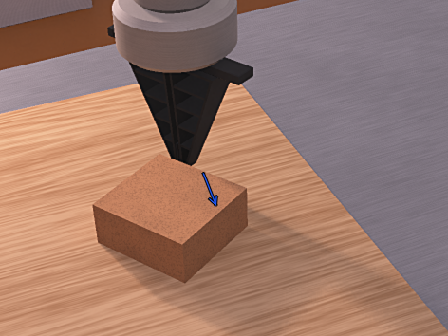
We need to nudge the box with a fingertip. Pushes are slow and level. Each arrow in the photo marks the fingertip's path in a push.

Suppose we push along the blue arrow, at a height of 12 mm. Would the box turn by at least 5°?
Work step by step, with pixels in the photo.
The push goes from (203, 173) to (215, 204).
In the photo, it goes mostly down.
The center of mass is at (171, 215).
The push's line passes right of the center of mass.
Pushing down, right of the center of mass, turns it clockwise.
Answer: Yes
